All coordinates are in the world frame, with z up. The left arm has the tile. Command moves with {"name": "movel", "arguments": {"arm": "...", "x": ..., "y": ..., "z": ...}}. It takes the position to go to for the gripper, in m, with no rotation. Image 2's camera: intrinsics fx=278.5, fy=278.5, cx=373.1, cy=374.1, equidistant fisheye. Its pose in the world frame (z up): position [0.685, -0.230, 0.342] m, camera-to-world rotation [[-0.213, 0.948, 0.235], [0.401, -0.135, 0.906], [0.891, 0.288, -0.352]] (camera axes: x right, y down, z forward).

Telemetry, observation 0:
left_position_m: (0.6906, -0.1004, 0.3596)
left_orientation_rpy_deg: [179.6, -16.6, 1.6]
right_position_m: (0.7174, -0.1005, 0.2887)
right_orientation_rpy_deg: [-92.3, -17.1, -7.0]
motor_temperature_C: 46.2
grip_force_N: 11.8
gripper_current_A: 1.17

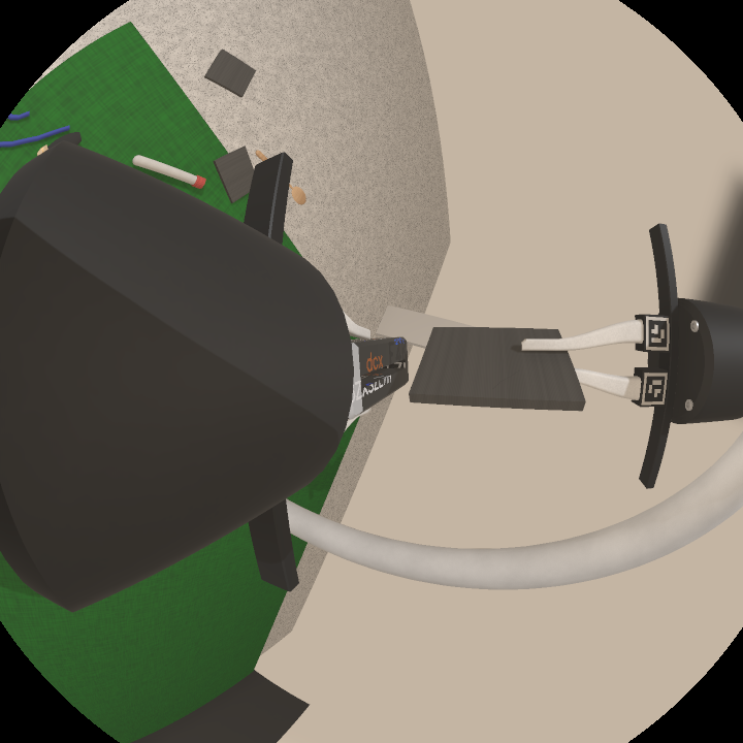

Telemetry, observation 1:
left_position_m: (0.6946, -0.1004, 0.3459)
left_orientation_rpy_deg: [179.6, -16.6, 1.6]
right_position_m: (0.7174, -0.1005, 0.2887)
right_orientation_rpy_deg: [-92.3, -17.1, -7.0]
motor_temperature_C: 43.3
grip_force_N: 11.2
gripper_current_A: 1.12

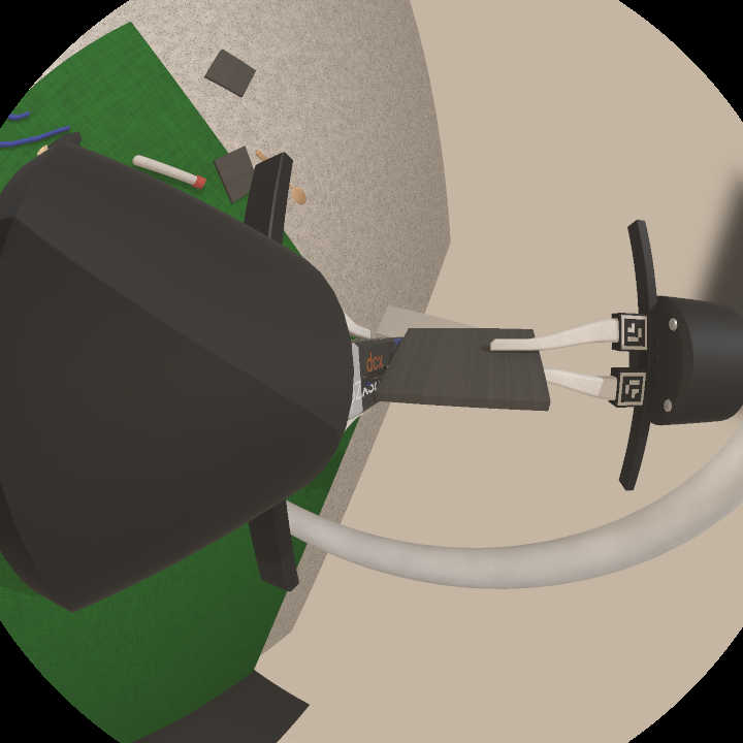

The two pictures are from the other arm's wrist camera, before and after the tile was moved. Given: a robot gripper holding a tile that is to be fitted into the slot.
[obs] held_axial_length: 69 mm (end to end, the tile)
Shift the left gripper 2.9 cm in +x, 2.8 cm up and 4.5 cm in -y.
{"name": "movel", "arguments": {"arm": "left", "x": 0.7236, "y": -0.1454, "z": 0.3739}}
